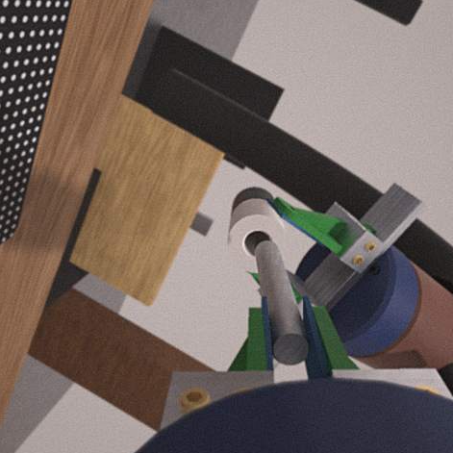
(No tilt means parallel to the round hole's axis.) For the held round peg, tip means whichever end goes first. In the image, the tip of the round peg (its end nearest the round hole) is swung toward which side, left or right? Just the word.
left
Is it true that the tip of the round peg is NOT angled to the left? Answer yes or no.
no
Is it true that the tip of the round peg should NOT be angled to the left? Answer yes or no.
yes
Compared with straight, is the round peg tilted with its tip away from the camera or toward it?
It's tilted with its tip toward the camera.
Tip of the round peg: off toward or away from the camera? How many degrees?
Toward, 3°
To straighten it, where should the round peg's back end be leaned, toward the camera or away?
It should be leaned toward the camera.
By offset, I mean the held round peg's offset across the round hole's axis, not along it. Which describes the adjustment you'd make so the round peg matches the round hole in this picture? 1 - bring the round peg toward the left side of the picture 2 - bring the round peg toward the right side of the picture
1
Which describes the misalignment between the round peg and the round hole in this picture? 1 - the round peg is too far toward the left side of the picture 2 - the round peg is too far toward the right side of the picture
2
